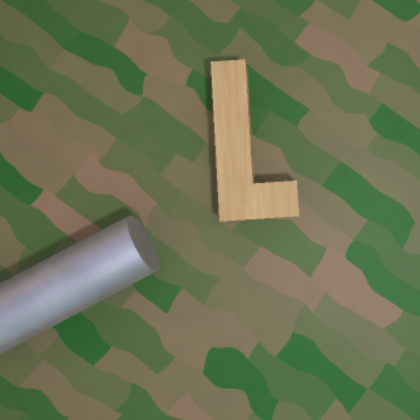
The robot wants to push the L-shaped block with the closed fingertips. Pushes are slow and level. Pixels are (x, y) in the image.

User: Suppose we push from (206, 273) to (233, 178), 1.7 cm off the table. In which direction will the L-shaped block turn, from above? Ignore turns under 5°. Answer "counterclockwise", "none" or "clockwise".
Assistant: none

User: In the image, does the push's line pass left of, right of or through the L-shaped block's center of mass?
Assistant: Through it

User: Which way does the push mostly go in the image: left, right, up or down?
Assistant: up
